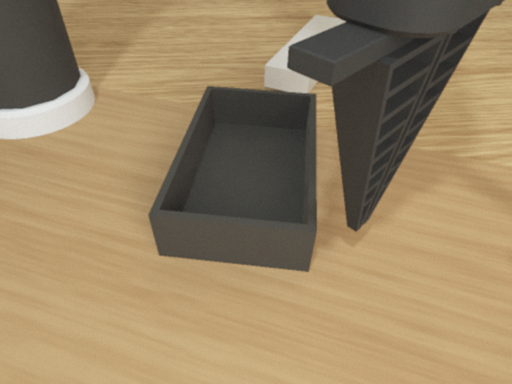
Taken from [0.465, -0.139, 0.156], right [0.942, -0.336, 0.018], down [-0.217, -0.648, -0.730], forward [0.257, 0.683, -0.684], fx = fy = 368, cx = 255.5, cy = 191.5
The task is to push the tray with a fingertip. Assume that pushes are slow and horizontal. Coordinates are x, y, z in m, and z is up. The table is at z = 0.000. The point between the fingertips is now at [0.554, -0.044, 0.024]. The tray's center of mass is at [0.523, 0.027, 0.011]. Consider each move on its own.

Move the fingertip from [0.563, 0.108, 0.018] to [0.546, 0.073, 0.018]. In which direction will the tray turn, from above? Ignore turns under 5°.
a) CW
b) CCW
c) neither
c

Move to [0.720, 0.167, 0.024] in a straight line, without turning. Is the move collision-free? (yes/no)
yes

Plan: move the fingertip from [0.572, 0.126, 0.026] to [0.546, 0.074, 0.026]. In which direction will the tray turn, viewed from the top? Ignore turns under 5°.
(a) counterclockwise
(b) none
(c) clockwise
b

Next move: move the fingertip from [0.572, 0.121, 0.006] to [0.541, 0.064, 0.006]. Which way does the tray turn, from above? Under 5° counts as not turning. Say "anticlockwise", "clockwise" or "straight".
straight

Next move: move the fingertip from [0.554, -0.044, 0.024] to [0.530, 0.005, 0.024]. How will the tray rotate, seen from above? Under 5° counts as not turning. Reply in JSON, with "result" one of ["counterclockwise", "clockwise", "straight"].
{"result": "clockwise"}

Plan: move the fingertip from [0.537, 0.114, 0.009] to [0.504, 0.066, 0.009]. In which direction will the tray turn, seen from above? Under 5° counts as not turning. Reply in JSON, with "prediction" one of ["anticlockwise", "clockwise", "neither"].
{"prediction": "anticlockwise"}

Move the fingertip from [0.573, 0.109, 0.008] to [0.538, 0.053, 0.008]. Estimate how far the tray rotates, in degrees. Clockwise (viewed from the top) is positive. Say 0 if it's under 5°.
0

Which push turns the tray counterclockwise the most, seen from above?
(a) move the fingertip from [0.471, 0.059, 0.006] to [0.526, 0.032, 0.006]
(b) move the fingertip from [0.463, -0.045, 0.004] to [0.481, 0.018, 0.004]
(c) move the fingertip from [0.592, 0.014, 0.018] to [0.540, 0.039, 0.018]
(c)
